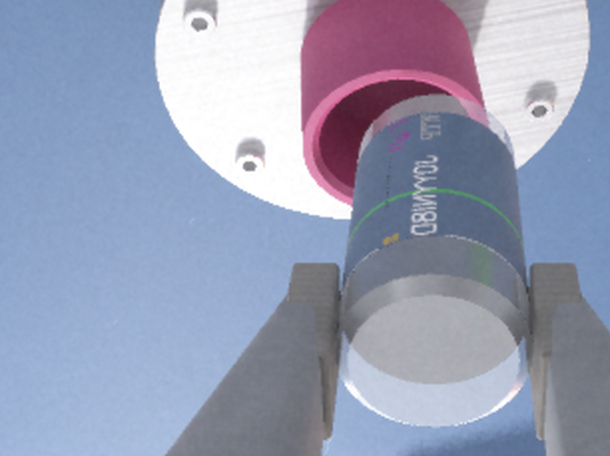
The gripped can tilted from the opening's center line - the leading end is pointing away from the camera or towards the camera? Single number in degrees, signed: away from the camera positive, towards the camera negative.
10
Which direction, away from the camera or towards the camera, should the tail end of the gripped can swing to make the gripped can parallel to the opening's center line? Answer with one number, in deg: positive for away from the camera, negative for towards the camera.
10
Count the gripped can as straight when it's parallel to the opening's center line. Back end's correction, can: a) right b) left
a
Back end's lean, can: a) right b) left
b
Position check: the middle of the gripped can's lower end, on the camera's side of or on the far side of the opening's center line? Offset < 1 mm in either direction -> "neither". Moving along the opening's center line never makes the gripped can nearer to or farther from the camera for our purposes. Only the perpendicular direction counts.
Camera's side
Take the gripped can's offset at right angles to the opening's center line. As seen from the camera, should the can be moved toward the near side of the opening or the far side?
far
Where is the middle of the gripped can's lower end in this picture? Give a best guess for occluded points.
(436, 156)
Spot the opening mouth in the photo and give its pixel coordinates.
(397, 144)
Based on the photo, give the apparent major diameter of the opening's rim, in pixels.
155 px
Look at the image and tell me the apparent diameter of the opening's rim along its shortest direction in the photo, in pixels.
116 px
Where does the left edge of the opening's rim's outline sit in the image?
(320, 156)
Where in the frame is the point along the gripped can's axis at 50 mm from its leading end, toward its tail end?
(434, 348)
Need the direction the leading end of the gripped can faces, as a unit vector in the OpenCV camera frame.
[0.00, -0.47, 0.88]
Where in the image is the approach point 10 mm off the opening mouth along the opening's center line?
(401, 181)
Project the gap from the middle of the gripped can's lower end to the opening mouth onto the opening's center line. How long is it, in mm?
9.1 mm
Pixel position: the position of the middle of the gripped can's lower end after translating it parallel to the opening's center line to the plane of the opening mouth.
(431, 123)
